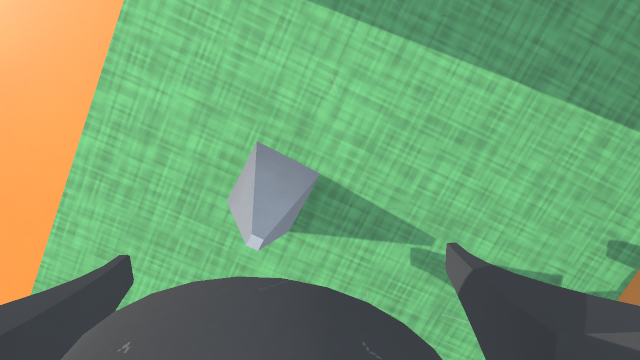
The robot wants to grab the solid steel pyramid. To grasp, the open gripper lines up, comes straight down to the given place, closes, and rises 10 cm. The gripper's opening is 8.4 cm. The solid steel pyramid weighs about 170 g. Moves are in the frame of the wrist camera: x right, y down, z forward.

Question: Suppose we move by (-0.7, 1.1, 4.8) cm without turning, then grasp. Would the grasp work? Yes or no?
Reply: No

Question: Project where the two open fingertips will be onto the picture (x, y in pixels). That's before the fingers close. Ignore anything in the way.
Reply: (166, 272) and (389, 264)

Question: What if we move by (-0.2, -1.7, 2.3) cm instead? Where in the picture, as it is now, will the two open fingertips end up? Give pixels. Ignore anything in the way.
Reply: (156, 200) and (418, 190)

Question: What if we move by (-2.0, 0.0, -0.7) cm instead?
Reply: (40, 271) and (374, 259)

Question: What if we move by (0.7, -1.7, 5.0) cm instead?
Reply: (207, 196) and (427, 187)

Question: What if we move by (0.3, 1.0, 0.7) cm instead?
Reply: (152, 298) and (447, 287)
